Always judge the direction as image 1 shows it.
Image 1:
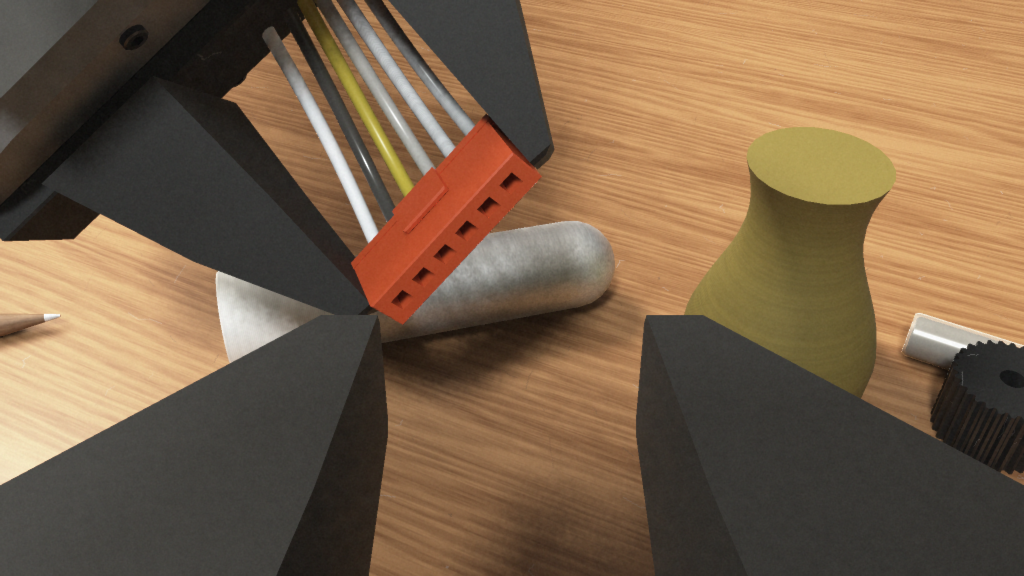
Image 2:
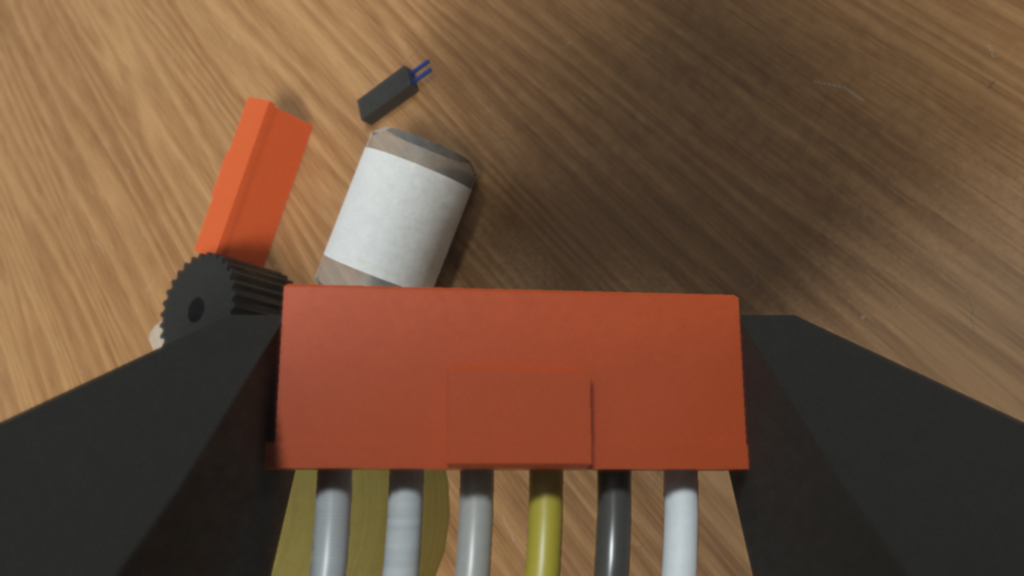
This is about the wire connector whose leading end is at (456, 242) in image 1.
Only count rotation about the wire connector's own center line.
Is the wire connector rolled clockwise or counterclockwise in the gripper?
Counterclockwise
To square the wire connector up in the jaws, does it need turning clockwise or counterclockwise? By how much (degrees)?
Clockwise, 6.7°
